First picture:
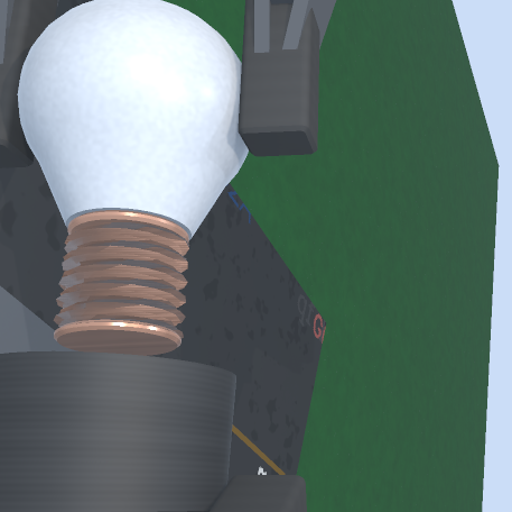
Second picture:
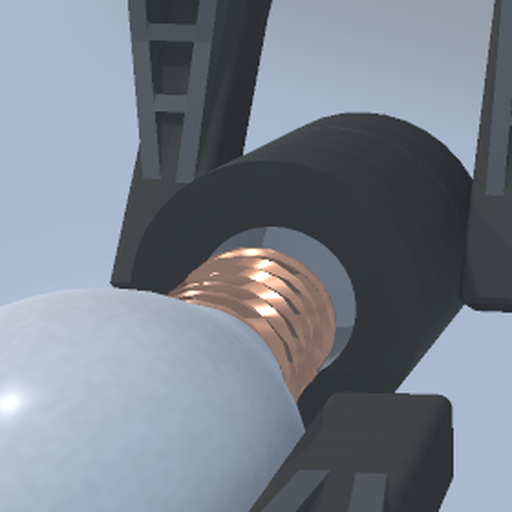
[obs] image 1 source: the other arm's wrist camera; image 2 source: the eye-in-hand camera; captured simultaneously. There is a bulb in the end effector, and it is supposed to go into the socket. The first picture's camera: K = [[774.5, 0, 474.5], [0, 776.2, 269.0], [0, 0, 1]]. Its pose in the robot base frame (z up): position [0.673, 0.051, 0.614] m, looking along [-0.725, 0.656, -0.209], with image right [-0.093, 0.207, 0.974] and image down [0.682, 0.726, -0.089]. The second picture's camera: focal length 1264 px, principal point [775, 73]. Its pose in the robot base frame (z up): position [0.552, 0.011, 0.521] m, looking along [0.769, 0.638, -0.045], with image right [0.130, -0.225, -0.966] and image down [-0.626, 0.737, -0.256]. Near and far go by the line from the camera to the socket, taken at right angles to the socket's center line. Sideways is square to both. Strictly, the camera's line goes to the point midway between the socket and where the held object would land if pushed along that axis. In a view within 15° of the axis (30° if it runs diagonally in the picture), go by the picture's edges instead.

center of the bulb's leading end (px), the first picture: [118, 343]
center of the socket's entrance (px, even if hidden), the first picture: [114, 372]
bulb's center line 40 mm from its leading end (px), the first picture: [149, 48]
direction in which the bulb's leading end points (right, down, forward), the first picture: [0.05, 0.94, -0.33]
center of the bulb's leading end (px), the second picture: [260, 318]
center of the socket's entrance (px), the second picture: [276, 304]
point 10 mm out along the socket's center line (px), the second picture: [226, 344]
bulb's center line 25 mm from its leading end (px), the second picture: [124, 461]
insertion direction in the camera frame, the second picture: [0.02, -0.15, 0.99]
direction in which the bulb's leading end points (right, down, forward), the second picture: [-0.03, -0.20, 0.98]
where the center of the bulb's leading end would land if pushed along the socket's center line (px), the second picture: [276, 306]
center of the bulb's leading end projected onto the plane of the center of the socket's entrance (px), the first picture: [115, 372]
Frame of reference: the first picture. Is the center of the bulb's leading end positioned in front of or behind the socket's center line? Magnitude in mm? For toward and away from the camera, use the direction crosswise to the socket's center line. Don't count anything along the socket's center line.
0 mm
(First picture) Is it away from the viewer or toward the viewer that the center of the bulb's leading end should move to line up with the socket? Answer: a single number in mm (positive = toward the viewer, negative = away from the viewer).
0
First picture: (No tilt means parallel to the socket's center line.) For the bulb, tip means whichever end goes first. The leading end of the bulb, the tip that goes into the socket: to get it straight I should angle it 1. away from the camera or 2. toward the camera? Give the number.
1
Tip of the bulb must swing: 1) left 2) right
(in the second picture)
2
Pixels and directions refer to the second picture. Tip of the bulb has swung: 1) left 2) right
1
